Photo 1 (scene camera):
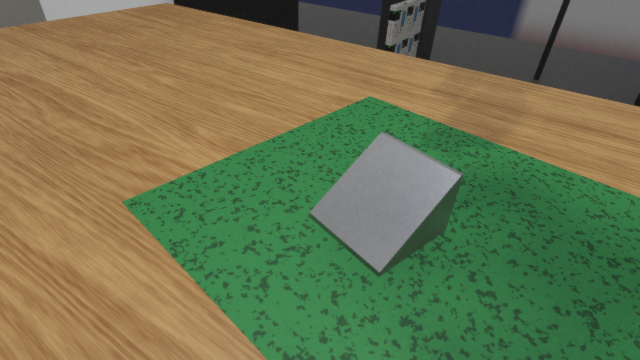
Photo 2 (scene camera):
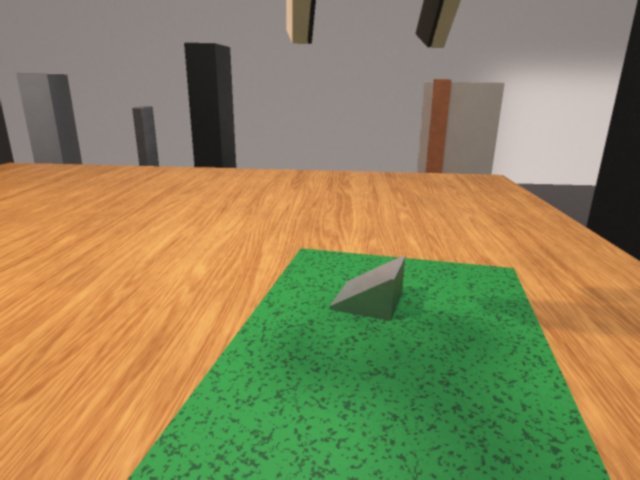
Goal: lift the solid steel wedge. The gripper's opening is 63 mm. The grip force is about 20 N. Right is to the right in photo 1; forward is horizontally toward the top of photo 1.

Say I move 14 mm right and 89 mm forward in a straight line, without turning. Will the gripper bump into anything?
No.
